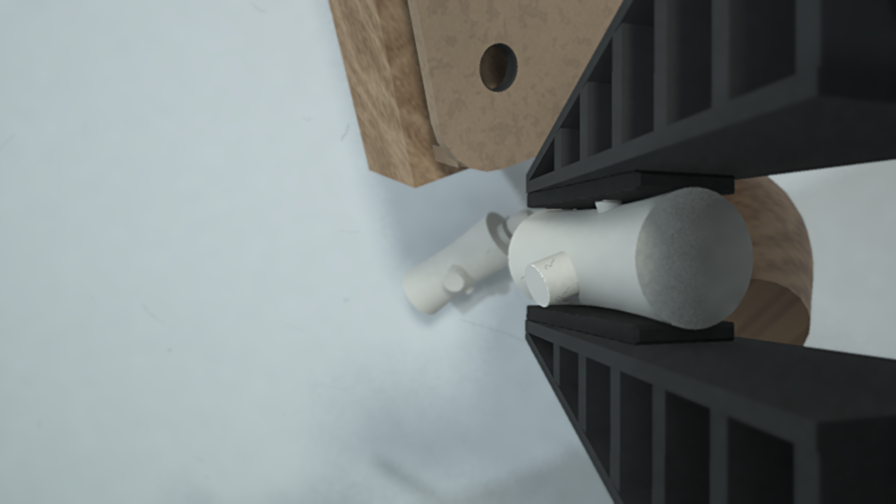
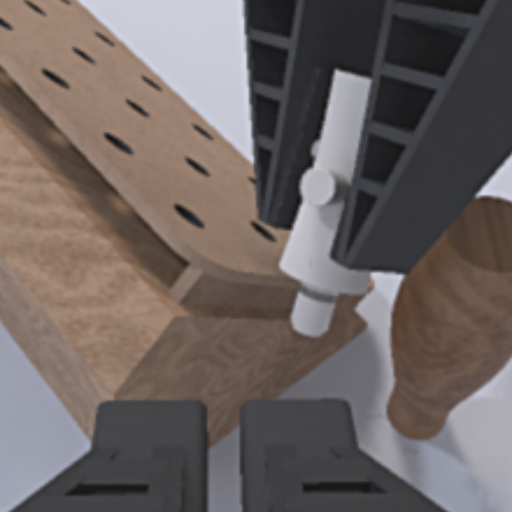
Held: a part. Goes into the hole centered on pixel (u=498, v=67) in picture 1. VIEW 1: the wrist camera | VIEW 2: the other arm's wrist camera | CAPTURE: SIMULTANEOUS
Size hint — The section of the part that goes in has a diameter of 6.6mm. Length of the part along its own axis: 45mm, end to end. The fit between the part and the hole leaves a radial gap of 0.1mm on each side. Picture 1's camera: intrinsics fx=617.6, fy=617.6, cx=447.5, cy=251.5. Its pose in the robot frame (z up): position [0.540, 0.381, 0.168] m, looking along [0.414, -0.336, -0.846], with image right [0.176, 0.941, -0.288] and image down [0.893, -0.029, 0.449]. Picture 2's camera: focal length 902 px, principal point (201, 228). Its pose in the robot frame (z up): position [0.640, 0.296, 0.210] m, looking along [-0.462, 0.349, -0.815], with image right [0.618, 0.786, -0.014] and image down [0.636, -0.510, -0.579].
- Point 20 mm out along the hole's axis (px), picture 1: (586, 72)
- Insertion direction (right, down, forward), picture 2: [-0.58, 0.77, 0.27]
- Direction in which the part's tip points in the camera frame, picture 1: [-0.30, 0.00, 0.95]
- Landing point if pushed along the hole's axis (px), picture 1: (522, 255)
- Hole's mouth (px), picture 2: (189, 216)
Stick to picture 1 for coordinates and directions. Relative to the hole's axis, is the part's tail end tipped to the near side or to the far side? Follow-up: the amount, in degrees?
18 deg to the near side
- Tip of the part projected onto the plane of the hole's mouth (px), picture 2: (303, 335)
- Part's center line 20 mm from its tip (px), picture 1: (582, 257)
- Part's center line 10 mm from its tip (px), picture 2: (323, 277)
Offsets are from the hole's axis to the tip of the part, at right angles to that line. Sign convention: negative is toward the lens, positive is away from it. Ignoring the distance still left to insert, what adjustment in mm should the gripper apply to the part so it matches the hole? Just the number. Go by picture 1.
-16.0
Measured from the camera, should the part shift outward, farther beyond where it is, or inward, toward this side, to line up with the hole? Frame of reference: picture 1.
Inward
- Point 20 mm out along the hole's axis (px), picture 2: (250, 134)
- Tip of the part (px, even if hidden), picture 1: (526, 256)
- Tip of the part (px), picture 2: (307, 330)
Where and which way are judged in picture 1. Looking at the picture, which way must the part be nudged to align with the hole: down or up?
Up
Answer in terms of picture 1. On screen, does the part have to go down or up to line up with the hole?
Up
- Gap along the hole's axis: 0.10 cm
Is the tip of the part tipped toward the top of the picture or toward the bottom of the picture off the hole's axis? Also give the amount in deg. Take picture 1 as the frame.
13 deg down
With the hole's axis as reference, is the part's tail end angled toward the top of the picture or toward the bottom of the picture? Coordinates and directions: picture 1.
Up
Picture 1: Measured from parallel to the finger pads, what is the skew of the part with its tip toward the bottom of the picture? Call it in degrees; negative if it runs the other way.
0
